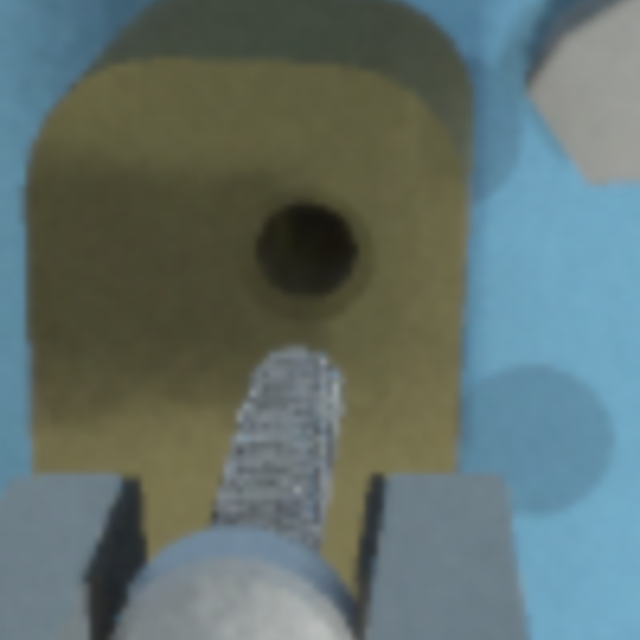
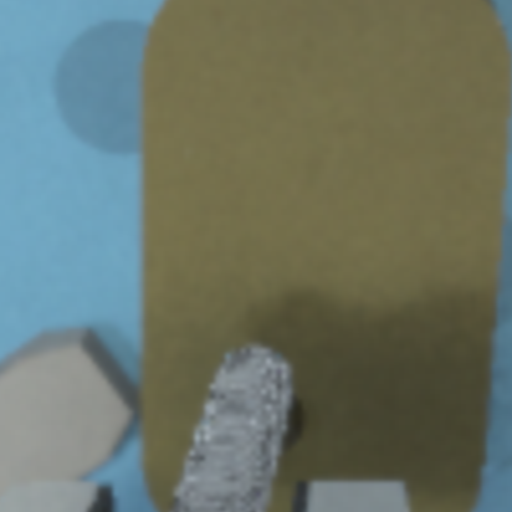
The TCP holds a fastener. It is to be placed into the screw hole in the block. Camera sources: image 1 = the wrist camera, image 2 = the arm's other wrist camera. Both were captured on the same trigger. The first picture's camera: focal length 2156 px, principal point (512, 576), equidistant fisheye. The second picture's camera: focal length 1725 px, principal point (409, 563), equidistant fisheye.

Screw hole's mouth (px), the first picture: (304, 256)
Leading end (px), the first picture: (297, 392)
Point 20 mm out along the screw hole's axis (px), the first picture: (281, 333)
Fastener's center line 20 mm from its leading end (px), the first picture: (277, 480)
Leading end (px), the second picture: (254, 380)
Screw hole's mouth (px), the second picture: (264, 424)
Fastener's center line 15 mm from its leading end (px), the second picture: (238, 439)
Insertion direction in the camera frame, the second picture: [0.00, -0.43, 0.90]
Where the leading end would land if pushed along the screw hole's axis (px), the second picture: (262, 349)
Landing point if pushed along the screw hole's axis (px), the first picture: (307, 351)
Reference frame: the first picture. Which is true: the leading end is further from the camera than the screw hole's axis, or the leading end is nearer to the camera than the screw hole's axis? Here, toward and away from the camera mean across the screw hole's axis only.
Further
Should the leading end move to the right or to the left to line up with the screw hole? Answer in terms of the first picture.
Left
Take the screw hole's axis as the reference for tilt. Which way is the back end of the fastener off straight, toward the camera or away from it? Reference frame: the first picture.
Toward the camera, by 2°.
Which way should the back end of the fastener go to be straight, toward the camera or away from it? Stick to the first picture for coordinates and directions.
Away from the camera, by 2°.
